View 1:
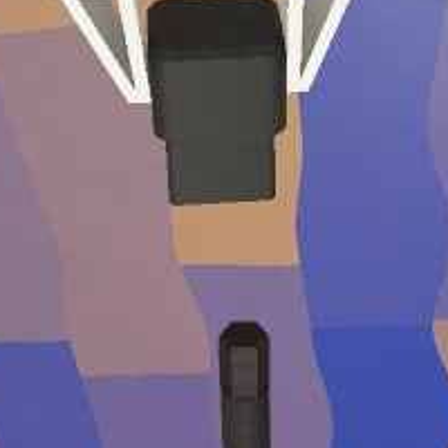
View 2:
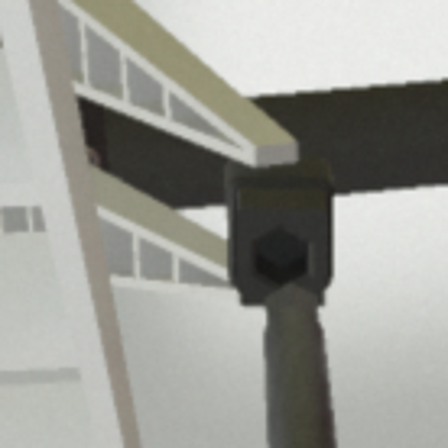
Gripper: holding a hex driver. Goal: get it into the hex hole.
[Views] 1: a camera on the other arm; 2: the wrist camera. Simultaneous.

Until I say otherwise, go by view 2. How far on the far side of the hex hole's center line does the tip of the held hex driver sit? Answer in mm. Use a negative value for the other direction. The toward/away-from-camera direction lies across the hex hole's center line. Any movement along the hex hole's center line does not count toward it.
-2.7

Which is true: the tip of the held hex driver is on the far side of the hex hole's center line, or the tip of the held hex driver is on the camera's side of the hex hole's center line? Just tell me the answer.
camera's side

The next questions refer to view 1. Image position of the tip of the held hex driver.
(243, 334)

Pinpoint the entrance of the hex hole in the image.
(220, 175)

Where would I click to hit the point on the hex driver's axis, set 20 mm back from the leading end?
(246, 427)

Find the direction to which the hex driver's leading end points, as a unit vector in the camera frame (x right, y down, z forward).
[0.00, -0.82, -0.58]

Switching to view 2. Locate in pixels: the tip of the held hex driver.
(292, 310)

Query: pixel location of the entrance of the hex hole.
(282, 259)

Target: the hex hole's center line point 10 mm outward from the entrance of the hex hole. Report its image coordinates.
(283, 281)

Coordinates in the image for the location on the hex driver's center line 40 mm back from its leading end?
(301, 429)

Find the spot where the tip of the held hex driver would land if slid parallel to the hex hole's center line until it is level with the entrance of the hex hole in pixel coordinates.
(286, 239)

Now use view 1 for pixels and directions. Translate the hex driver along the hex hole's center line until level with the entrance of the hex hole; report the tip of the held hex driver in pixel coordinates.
(239, 171)
